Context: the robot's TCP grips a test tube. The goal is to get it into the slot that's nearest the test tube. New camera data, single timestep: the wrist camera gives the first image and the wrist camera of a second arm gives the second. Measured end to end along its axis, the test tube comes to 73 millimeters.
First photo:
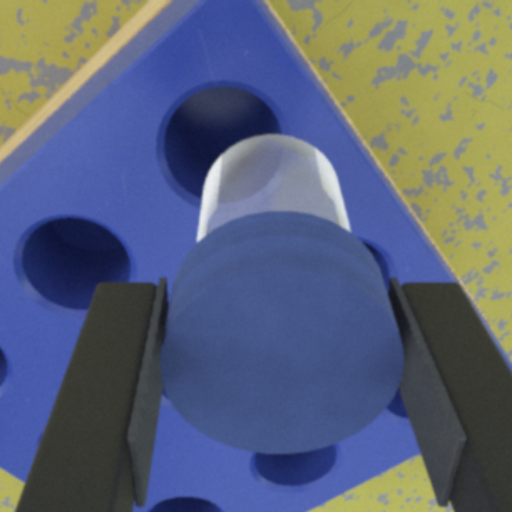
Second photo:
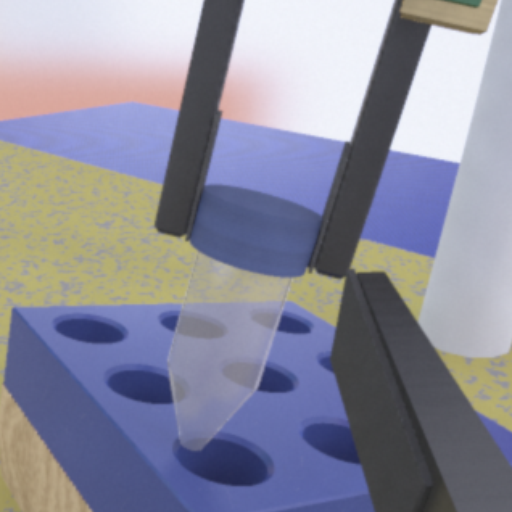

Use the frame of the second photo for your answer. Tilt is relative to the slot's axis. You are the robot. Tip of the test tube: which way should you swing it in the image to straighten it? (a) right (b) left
a

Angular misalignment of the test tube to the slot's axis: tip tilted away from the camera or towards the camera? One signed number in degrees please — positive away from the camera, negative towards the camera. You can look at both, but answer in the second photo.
-1

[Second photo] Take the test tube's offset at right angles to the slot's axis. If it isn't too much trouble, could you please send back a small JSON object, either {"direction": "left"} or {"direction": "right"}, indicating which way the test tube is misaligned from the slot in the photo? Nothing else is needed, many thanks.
{"direction": "left"}

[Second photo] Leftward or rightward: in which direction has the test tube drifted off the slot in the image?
Leftward

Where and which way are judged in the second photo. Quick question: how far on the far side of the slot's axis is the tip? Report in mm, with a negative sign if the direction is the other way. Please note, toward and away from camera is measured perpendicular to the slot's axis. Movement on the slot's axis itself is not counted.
0.3

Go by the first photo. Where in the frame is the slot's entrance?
(224, 150)

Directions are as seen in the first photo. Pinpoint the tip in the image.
(268, 153)

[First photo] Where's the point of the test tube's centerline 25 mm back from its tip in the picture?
(271, 204)

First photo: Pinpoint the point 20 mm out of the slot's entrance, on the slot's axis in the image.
(227, 188)

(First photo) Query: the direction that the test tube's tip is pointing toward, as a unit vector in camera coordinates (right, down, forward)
[0.02, -0.61, 0.79]

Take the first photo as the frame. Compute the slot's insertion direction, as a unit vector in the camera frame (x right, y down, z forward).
[-0.05, -0.60, 0.80]

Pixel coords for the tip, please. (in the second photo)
(191, 444)

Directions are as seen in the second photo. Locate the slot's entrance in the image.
(223, 456)

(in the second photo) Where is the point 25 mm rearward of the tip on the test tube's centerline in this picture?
(214, 367)

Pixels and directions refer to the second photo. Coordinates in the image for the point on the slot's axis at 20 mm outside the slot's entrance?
(237, 395)

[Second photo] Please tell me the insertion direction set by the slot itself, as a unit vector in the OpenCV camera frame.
[-0.17, 0.92, 0.35]

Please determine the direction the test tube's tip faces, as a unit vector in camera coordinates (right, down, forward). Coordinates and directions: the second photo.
[-0.23, 0.91, 0.34]

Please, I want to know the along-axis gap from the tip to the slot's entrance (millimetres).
1.2

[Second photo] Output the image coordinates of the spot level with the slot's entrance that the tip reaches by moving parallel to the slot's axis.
(190, 448)

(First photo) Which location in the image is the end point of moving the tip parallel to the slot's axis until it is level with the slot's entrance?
(267, 151)

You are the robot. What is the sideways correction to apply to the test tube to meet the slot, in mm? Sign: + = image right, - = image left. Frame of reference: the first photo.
-9.6 mm

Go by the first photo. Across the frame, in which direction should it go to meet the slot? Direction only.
left
